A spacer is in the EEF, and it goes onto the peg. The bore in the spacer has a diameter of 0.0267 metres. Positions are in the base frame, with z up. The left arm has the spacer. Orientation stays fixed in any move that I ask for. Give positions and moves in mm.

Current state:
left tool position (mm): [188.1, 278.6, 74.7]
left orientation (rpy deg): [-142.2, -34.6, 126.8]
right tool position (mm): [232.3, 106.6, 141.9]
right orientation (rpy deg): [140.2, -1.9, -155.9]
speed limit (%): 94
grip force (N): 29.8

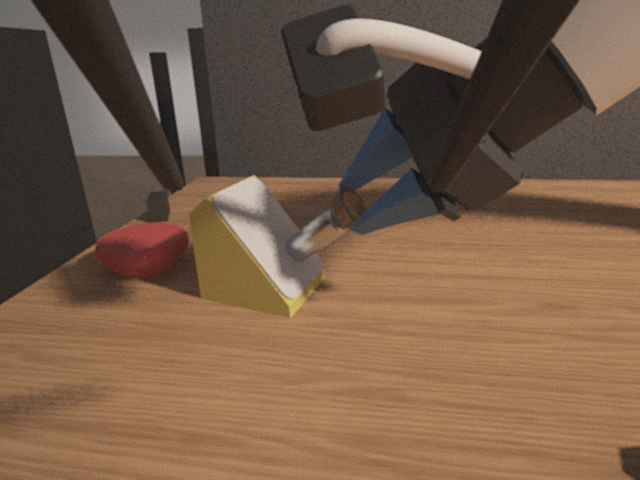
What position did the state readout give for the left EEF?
[188.1, 278.6, 74.7]
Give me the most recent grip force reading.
29.8 N
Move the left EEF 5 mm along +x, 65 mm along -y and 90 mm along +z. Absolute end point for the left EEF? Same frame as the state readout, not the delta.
[193.1, 213.6, 164.7]
